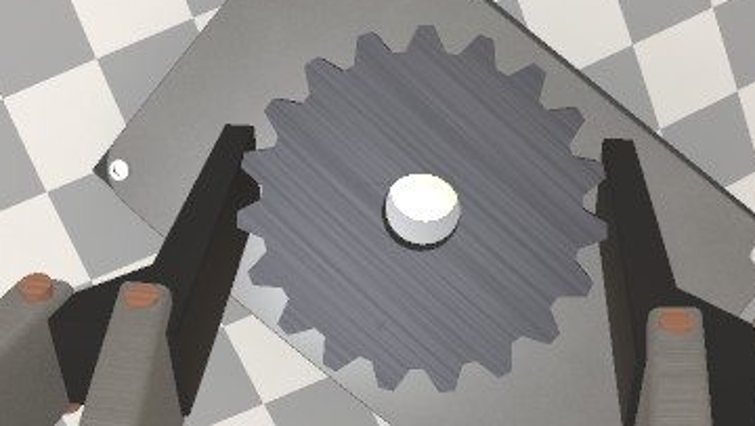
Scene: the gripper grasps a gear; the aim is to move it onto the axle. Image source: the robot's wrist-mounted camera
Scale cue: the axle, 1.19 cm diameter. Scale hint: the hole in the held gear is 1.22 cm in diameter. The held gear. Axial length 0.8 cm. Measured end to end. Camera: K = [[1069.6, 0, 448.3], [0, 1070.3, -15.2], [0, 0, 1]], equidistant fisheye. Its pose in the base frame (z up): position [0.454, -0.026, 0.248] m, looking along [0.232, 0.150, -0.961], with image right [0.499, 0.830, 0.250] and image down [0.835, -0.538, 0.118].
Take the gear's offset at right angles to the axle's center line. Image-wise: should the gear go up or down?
Up
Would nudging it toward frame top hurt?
No
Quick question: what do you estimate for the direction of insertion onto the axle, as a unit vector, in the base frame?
[0.33, 0.11, -0.94]
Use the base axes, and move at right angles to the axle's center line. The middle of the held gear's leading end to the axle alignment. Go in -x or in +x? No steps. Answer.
-x
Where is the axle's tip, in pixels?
[425, 187]
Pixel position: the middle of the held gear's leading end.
[423, 207]
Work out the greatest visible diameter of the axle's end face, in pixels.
68
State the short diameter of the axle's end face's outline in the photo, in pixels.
67
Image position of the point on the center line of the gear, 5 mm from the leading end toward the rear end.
[421, 210]
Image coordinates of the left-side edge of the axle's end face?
[390, 186]
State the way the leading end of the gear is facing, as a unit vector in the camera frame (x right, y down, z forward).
[0.02, 0.10, 0.99]
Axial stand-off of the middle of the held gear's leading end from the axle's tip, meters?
Can't tell exactly when looking along the axis: probably 0.0020 to 0.0220 m. A look from the side would settle it.
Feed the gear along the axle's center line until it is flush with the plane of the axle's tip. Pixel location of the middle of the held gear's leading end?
[426, 200]
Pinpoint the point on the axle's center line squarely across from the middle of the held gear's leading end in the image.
[422, 193]
